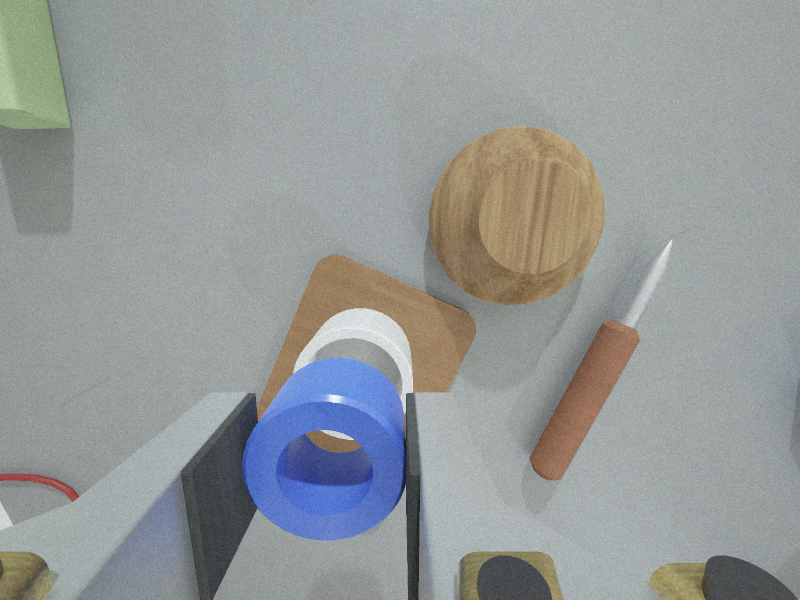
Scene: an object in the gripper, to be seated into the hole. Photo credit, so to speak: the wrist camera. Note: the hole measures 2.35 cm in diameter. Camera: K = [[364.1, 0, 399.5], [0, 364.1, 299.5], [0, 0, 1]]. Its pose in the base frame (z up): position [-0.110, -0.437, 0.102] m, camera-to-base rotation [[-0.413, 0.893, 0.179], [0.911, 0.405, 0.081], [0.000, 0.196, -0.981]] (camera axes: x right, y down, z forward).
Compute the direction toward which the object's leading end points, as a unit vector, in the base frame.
[0.01, -0.02, -1.00]
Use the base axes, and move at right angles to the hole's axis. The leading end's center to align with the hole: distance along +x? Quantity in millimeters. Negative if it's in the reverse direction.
2.8
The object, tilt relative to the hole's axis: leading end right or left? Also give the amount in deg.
left, 1°
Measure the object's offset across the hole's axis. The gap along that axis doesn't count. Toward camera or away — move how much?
2.9 mm away from the camera.
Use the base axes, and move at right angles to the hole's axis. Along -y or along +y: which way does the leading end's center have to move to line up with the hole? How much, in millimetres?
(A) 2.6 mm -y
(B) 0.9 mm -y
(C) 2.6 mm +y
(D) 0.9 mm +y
D
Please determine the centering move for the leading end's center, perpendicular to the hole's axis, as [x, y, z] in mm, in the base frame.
[2.8, 0.9, 0.0]
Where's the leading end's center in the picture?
[339, 419]
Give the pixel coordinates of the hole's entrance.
[352, 386]
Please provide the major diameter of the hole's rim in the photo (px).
100 px
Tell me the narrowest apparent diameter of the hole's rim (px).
92 px
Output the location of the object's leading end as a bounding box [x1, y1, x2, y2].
[274, 357, 403, 476]
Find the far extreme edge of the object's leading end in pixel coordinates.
[322, 474]
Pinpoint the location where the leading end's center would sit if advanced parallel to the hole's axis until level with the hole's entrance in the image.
[353, 374]
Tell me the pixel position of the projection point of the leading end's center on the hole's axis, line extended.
[338, 434]
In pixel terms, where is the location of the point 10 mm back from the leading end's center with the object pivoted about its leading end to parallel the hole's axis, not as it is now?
[328, 453]
